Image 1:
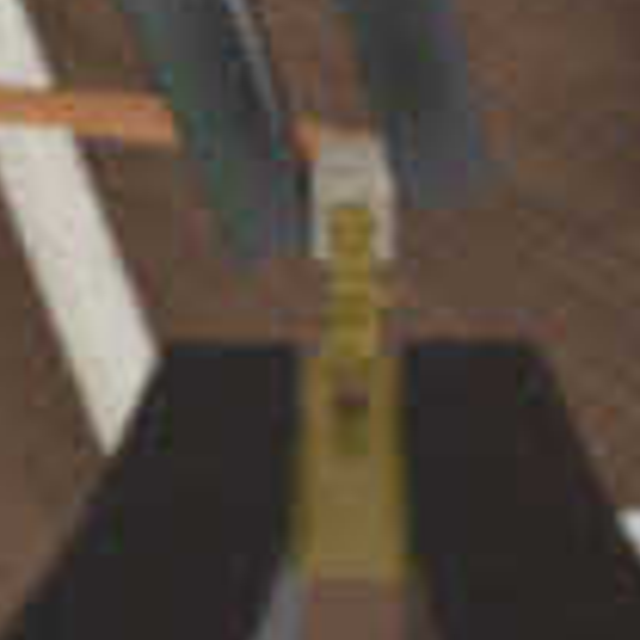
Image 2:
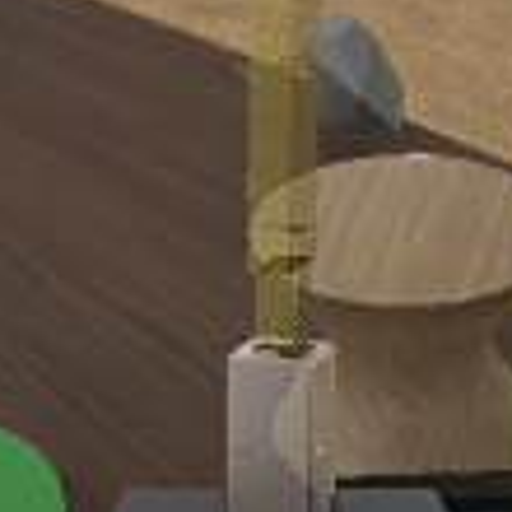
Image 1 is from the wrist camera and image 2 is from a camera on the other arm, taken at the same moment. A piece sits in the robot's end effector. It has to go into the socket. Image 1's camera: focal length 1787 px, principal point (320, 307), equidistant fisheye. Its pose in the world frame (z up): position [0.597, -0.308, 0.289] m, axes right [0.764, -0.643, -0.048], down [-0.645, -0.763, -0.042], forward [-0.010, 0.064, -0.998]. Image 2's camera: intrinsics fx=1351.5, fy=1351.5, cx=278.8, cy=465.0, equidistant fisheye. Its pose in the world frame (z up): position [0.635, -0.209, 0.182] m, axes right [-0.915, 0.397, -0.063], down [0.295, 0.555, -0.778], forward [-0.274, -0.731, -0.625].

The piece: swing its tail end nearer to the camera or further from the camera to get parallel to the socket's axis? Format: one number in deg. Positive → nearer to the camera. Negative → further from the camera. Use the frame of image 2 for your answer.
0

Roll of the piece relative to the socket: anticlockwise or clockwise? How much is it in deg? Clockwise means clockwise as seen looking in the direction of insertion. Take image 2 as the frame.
Can't tell exactly from this view: somewhere between 25° clockwise and 12° anticlockwise. I'd look again from closer, or from another side.

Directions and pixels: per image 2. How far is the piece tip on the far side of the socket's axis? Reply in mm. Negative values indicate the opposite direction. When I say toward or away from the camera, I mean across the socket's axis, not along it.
0
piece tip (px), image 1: (352, 228)
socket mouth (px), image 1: (352, 226)
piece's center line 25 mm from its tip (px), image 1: (352, 308)
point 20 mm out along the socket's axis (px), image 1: (353, 288)
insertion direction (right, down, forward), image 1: [0.01, -0.30, 0.95]
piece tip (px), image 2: (281, 346)
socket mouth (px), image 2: (281, 348)
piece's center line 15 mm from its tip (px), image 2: (284, 161)
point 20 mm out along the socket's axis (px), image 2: (283, 100)
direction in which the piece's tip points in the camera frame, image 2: [-0.01, 0.94, 0.33]
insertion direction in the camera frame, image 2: [-0.01, 0.94, 0.33]
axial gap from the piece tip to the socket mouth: 0 mm
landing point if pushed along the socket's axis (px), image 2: (281, 348)
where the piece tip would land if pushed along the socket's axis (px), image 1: (352, 227)
